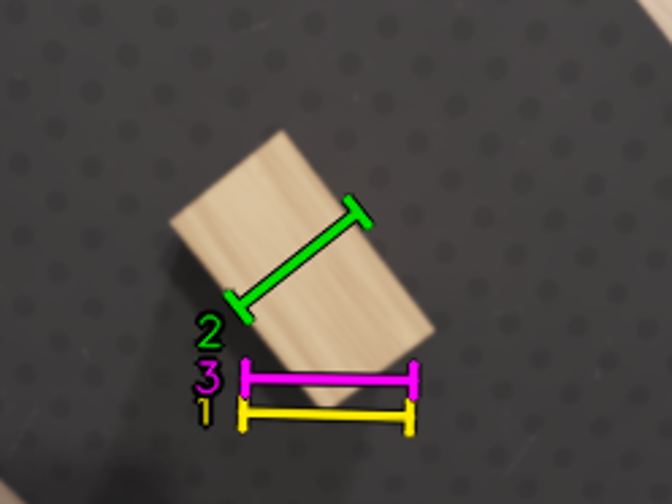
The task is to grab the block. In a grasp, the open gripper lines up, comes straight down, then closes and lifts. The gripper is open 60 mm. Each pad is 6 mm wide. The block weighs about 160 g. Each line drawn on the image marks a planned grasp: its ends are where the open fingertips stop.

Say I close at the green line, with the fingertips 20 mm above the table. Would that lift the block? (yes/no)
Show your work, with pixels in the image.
Open fingertips: (238, 307) and (357, 212)
Way in: clear.
The fingers overlap it by 45 mm from their tips.
Width at the pads: 47 mm
Once gripped, the pads press on it head-on.
Weight: about 160 g
Center of mass: (301, 265), 3 mm horizontally from the middle of where it's gripped
The pads can hold that.
Answer: yes
